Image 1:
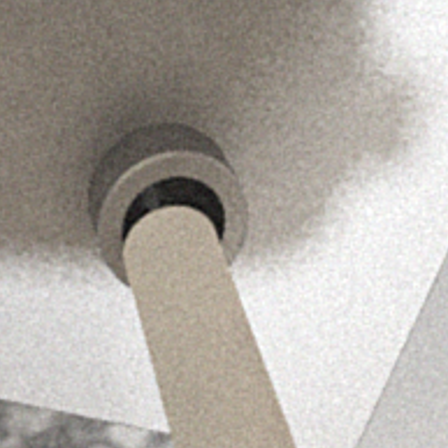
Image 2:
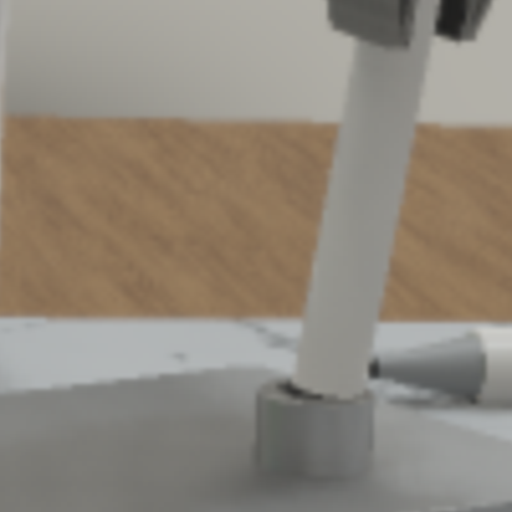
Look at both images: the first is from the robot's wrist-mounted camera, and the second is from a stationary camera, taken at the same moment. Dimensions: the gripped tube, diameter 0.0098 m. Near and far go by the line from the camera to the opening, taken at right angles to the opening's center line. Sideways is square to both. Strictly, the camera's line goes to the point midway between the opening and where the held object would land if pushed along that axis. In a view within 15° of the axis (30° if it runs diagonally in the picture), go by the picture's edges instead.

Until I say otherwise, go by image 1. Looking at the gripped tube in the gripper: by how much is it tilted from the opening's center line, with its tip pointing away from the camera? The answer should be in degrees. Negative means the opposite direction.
-7.8
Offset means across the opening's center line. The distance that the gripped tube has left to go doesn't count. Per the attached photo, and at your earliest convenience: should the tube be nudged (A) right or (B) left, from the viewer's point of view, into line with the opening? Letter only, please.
A
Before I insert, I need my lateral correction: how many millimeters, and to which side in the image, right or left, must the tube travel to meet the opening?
1.2 mm, right
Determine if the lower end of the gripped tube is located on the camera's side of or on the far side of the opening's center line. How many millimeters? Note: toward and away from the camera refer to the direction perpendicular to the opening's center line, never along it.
1.7 mm to the far side
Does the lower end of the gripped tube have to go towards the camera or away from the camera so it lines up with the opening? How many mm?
1.7 mm towards
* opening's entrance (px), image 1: (173, 227)
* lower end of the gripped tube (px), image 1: (169, 249)
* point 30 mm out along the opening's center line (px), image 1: (225, 349)
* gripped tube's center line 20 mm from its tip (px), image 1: (203, 354)
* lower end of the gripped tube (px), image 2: (328, 386)
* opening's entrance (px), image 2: (316, 389)
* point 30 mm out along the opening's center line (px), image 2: (328, 167)
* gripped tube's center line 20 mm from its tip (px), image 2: (355, 242)
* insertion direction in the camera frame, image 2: [-0.06, 0.97, 0.24]
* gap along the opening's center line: 0.8 mm
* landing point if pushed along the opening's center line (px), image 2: (327, 392)
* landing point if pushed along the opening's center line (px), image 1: (168, 246)
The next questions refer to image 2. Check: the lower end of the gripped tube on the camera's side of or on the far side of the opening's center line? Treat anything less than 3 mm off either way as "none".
none
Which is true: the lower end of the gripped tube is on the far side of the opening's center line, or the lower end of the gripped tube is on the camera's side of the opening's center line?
camera's side
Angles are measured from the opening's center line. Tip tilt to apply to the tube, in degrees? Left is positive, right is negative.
-7.3°
